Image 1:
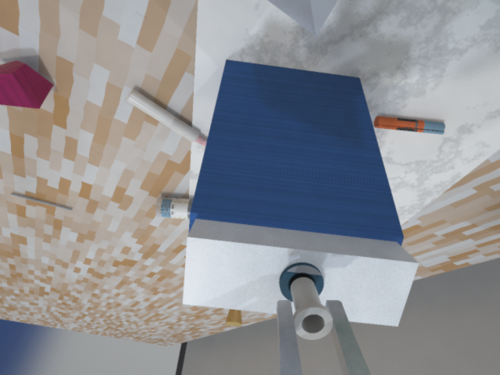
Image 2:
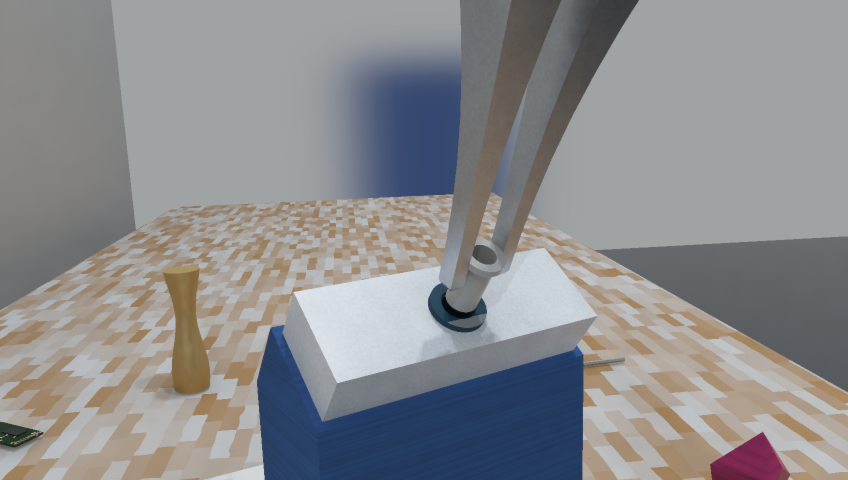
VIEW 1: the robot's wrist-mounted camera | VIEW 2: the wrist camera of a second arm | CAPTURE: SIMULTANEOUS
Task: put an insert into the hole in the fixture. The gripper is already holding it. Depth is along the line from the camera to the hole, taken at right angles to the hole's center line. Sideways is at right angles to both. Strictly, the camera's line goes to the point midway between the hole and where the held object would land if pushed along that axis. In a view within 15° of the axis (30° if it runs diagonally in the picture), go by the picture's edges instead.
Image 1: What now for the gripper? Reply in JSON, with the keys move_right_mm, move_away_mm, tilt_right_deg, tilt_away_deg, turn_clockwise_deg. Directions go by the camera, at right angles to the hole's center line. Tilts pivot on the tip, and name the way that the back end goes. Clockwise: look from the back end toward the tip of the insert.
{"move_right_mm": 0.0, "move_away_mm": 0.1, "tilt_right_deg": 0, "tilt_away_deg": 0, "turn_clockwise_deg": 0}

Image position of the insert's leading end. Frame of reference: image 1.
(302, 288)

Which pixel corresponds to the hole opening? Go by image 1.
(301, 284)

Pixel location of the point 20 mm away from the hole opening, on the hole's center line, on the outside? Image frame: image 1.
(312, 323)

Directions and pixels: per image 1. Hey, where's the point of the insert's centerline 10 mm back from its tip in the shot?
(308, 306)

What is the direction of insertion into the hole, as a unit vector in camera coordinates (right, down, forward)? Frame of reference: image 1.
[0.00, -0.29, 0.96]

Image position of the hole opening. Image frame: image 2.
(458, 304)

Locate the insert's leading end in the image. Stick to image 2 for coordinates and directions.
(461, 299)

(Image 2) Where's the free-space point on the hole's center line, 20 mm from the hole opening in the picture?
(483, 255)

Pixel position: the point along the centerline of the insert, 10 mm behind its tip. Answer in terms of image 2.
(473, 275)

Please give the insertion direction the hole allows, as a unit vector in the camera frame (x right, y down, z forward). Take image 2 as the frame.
[-0.30, 0.71, 0.64]

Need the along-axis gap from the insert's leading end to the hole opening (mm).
2

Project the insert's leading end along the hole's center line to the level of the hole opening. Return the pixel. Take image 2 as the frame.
(458, 304)

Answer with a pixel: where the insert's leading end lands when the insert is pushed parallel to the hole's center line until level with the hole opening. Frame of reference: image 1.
(301, 284)
